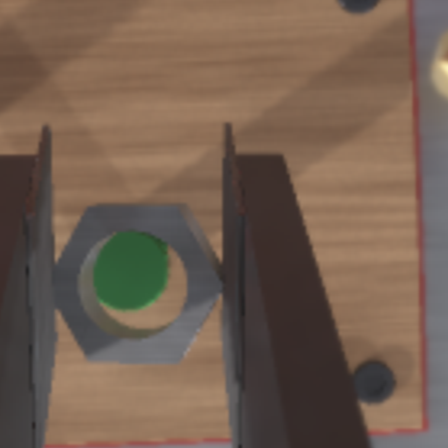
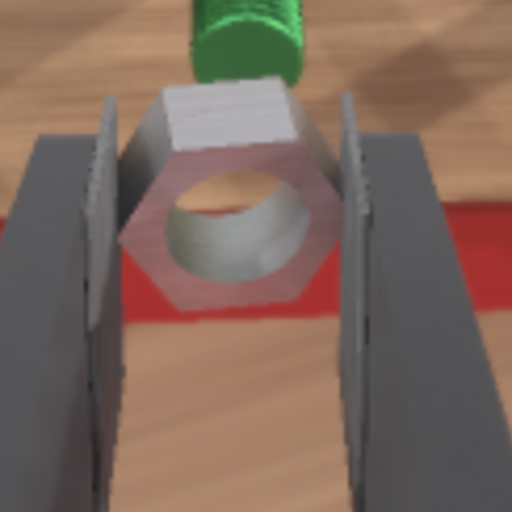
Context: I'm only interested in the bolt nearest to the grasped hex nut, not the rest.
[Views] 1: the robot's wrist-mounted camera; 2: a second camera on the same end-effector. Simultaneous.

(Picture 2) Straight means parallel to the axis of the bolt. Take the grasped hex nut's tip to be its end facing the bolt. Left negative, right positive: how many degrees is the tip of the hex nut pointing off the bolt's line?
-8°
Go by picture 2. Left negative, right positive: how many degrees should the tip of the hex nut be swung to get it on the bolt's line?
8°
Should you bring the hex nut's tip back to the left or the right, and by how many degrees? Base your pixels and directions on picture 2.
The right, 8°
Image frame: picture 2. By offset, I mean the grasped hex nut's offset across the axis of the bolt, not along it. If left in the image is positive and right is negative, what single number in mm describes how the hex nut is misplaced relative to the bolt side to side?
+1.7 mm
